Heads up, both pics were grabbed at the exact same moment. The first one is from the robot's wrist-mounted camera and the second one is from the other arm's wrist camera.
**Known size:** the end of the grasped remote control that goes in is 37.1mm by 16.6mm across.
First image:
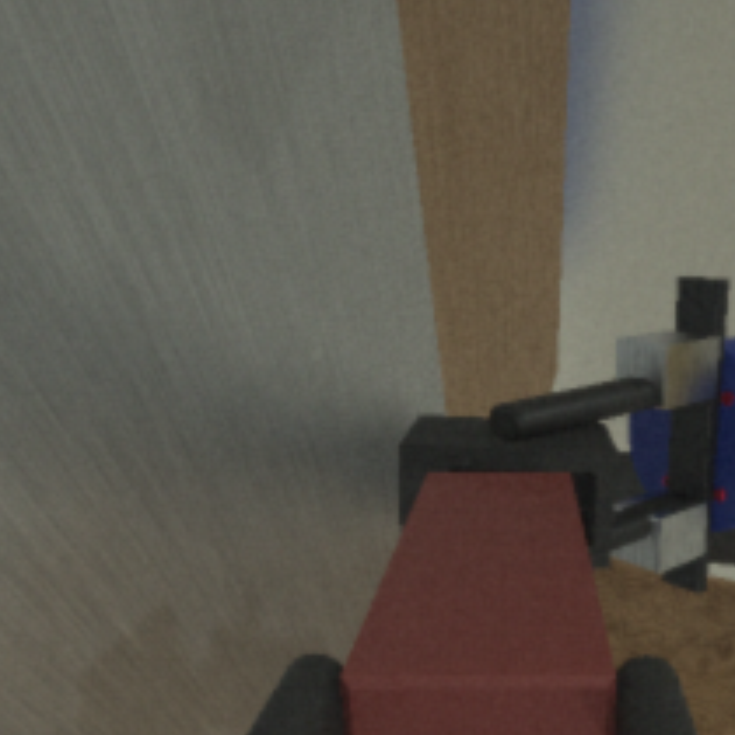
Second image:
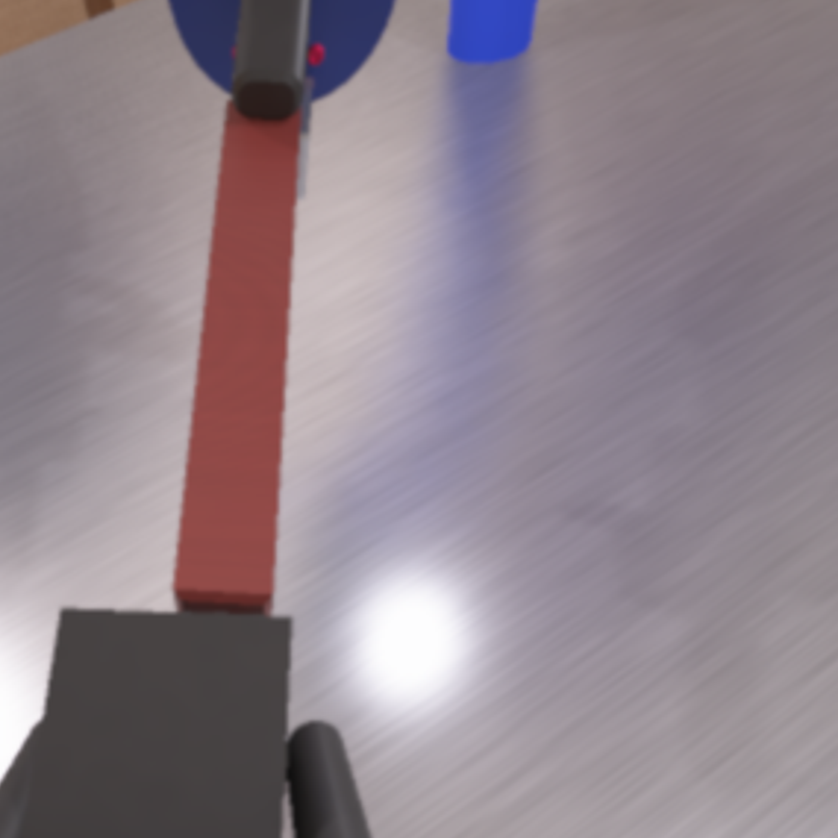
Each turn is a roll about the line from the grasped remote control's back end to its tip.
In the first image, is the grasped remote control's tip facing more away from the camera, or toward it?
away
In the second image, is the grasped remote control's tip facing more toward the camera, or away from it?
toward
